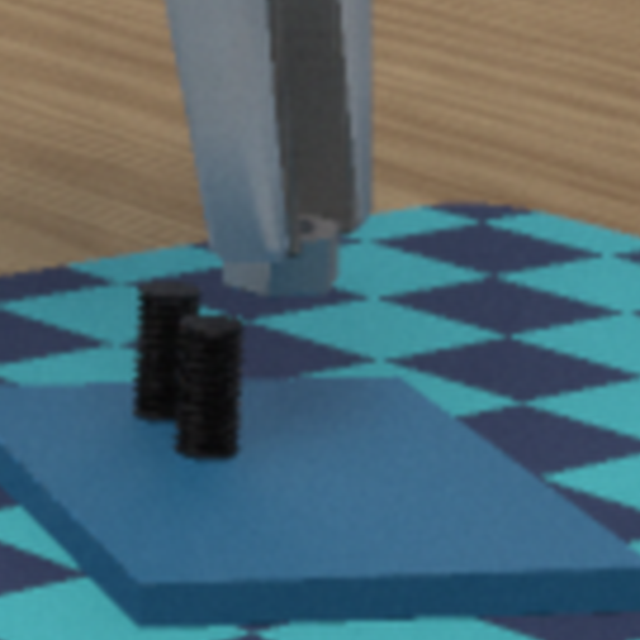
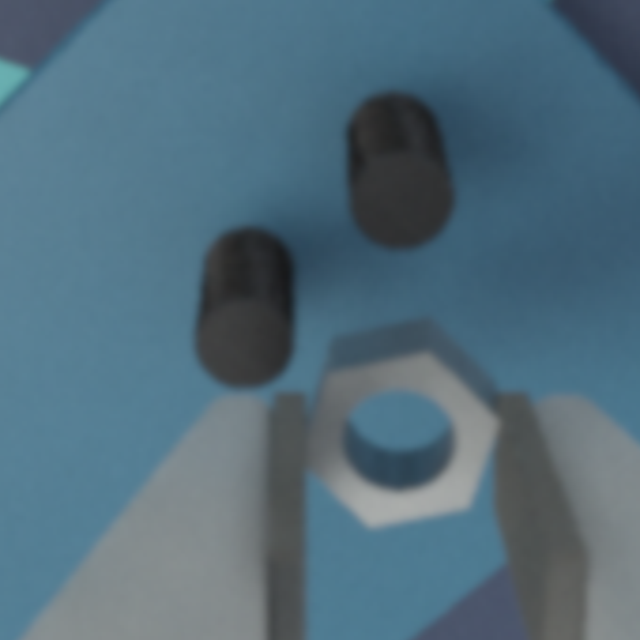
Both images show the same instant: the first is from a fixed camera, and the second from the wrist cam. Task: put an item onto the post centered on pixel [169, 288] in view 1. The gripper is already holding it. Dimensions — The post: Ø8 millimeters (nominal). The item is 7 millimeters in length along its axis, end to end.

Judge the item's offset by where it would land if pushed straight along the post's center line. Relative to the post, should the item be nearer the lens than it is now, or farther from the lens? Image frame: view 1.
Farther
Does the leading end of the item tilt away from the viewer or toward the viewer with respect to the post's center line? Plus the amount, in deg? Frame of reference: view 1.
3 deg away
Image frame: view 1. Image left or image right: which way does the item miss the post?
Image right
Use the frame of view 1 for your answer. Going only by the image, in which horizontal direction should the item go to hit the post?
Leftward
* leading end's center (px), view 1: (280, 281)
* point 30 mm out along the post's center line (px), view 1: (180, 43)
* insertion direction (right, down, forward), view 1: [-0.04, 0.99, 0.10]
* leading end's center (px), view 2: (400, 400)
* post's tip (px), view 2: (402, 203)
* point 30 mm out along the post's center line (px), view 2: (425, 377)
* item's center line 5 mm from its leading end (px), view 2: (399, 430)
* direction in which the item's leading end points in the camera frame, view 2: [0.06, -0.42, 0.90]
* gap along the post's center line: 3 mm
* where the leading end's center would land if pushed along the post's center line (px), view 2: (398, 383)
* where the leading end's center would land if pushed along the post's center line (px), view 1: (279, 307)
